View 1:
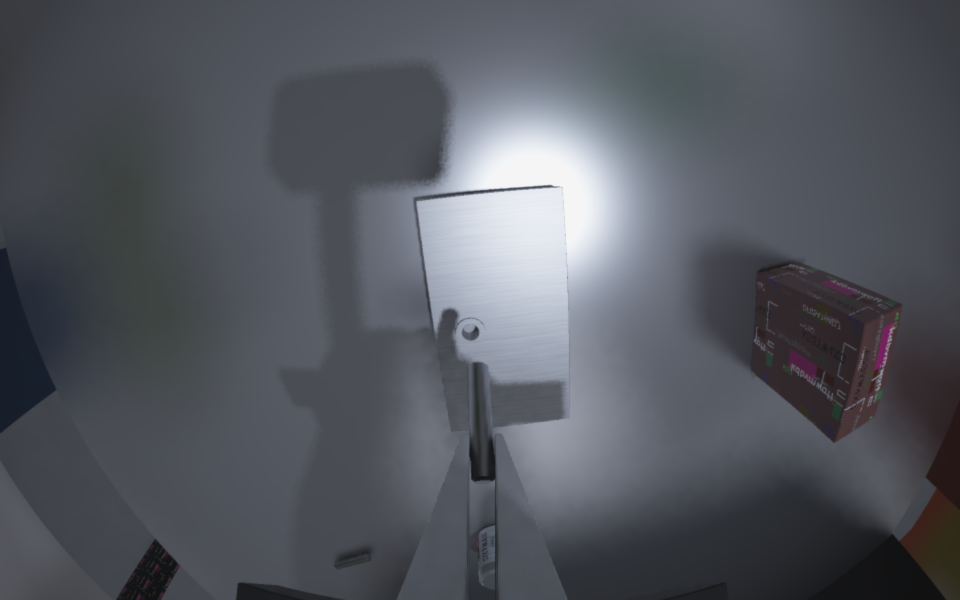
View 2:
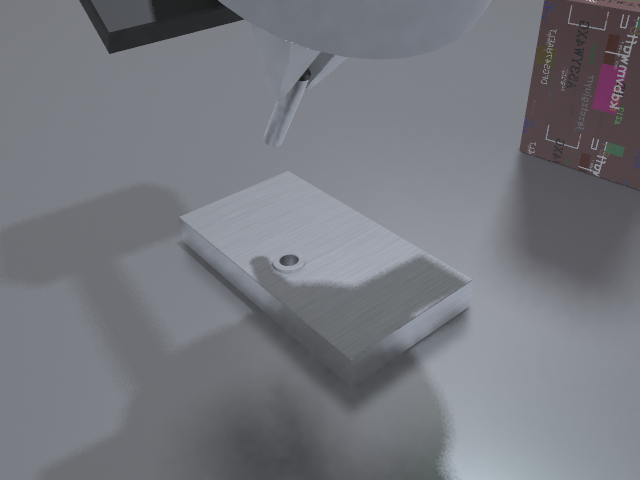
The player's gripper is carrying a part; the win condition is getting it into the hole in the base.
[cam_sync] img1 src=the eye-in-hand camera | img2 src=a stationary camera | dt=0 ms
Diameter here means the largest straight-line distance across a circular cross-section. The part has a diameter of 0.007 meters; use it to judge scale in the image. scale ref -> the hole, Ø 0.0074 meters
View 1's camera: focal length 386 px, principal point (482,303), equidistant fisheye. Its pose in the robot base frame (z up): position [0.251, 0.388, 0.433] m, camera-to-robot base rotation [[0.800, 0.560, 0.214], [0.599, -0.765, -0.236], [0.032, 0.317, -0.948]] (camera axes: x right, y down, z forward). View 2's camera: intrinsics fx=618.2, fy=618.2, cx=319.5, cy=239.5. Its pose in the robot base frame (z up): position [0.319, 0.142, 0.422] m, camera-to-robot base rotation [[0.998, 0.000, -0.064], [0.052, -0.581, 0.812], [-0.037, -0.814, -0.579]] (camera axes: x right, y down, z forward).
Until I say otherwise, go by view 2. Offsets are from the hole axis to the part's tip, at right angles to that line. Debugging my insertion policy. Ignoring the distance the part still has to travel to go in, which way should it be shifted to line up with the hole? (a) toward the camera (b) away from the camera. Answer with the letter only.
a
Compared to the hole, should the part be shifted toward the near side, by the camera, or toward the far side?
Toward the near side, 8.6 mm.
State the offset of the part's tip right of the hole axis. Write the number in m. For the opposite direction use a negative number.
-0.0022
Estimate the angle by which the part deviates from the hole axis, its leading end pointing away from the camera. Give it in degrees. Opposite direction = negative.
30
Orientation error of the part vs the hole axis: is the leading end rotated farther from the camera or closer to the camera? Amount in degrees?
farther, 30 degrees
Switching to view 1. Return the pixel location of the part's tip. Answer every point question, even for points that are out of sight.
(477,364)
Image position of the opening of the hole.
(470,332)
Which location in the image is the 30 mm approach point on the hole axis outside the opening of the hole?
(471,363)
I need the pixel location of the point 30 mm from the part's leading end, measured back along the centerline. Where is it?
(482,454)
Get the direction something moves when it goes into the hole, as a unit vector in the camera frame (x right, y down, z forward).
[-0.03, -0.32, 0.95]
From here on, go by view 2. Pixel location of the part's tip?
(272,140)
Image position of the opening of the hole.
(288,259)
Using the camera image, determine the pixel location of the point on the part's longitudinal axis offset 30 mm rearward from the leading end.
(294,87)
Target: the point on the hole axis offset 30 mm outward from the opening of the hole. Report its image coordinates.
(283,194)
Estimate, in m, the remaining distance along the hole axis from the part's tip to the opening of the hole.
0.0477 m
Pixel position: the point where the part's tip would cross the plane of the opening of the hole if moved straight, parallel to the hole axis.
(282,247)
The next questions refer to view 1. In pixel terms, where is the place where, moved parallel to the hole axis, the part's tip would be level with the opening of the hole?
(475,314)
